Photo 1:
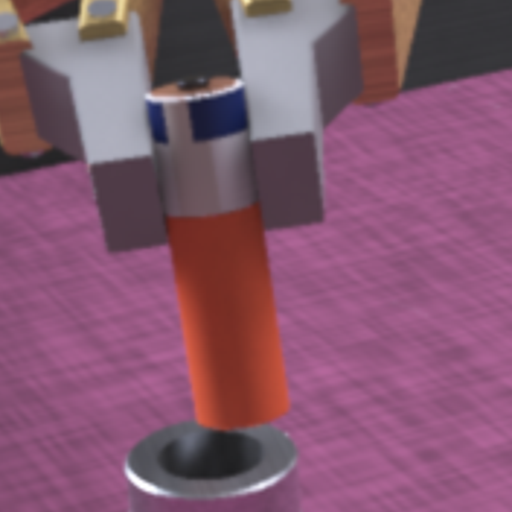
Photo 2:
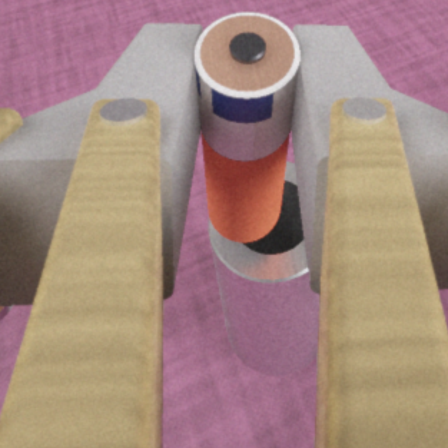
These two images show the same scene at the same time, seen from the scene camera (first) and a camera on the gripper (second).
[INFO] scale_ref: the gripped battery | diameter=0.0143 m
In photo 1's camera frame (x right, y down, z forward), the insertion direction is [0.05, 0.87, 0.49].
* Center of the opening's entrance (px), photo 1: [211, 455]
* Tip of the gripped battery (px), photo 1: [243, 415]
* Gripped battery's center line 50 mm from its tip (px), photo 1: [193, 87]
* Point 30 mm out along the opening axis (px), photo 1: [196, 272]
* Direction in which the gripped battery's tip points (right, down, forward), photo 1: [0.13, 0.93, 0.35]
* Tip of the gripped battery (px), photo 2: [244, 205]
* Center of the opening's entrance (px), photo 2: [272, 214]
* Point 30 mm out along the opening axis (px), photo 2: [267, 118]
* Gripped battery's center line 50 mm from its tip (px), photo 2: [247, 50]
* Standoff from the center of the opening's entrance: 6 mm
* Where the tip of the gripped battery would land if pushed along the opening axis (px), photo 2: [246, 221]
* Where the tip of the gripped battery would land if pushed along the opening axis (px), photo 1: [246, 449]
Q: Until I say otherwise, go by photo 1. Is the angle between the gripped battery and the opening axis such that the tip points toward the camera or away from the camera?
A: Toward
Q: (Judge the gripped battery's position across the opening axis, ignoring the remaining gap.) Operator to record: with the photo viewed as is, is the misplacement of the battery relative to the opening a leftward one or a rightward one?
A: Rightward
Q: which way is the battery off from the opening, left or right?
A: right
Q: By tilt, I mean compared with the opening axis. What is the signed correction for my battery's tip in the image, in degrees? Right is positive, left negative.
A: -4°
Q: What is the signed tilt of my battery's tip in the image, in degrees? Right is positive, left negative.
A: 4°
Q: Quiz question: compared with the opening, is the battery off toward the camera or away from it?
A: Away from it
